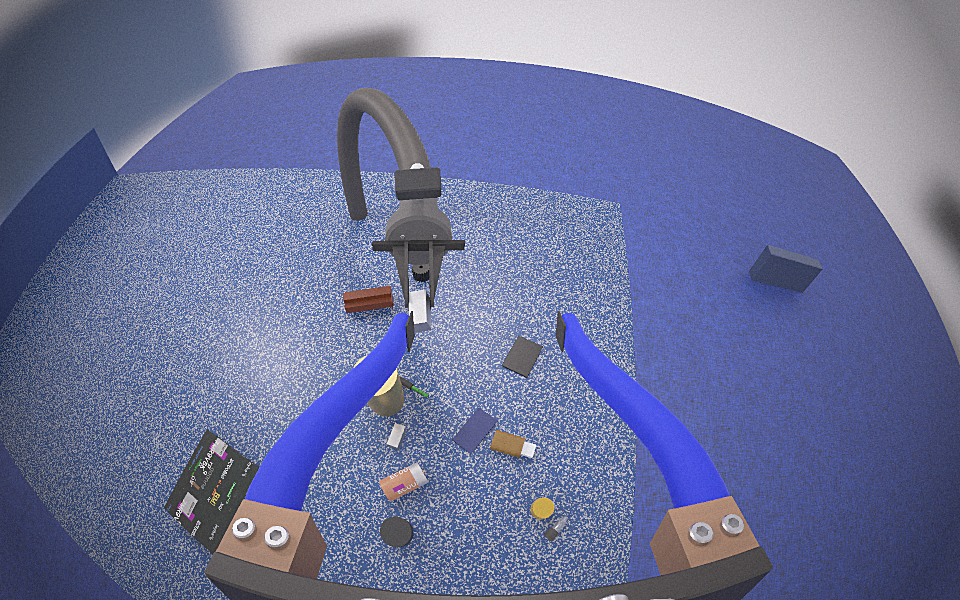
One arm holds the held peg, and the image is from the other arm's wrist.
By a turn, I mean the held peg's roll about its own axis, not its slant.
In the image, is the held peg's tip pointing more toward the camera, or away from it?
Toward
